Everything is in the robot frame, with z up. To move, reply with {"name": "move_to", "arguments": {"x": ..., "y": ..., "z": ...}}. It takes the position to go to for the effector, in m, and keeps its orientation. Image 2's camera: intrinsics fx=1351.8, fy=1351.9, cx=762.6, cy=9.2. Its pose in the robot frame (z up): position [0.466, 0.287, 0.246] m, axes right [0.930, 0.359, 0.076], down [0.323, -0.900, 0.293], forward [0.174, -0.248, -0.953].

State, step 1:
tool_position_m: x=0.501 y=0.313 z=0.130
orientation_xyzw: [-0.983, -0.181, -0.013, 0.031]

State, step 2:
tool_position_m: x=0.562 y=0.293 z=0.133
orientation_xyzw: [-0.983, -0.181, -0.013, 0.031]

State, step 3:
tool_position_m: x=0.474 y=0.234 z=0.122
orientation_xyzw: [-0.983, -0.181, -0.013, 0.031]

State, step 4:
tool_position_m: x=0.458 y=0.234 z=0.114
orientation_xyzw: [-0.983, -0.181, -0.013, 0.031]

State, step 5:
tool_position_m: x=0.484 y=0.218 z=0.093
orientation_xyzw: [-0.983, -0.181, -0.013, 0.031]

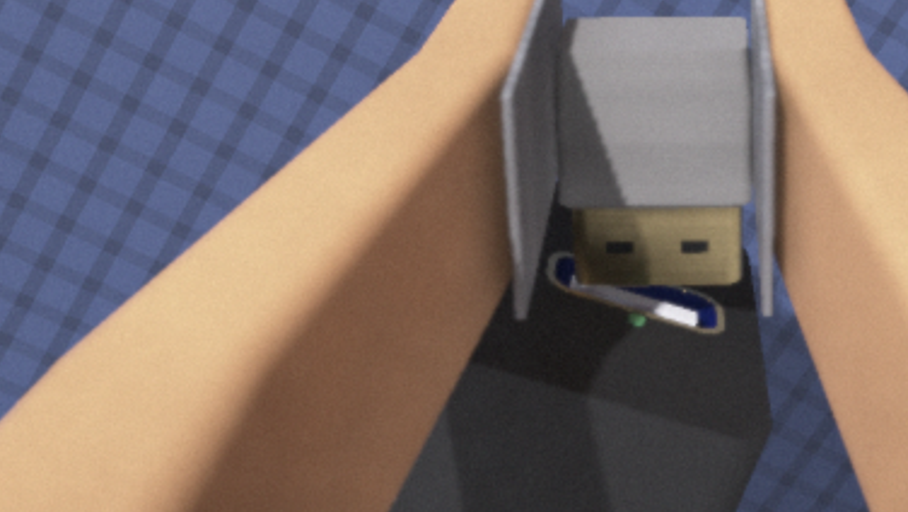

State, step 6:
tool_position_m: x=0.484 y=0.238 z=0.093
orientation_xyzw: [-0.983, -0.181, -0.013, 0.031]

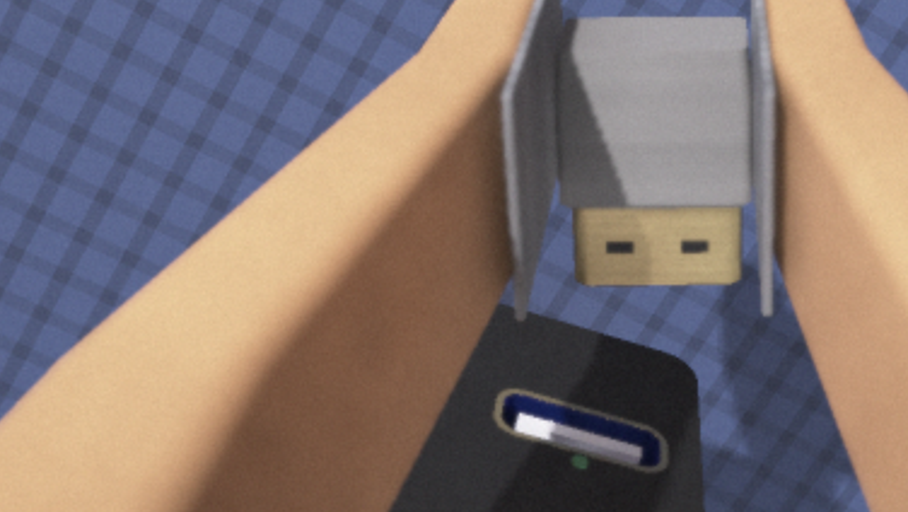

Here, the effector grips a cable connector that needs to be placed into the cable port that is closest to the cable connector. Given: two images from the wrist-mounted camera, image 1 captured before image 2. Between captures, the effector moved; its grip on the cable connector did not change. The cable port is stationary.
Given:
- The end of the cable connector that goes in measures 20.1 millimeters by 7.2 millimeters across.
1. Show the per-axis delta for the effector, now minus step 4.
x=0.026 y=0.004 z=-0.021

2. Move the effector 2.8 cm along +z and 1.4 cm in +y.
{"name": "move_to", "arguments": {"x": 0.484, "y": 0.252, "z": 0.121}}
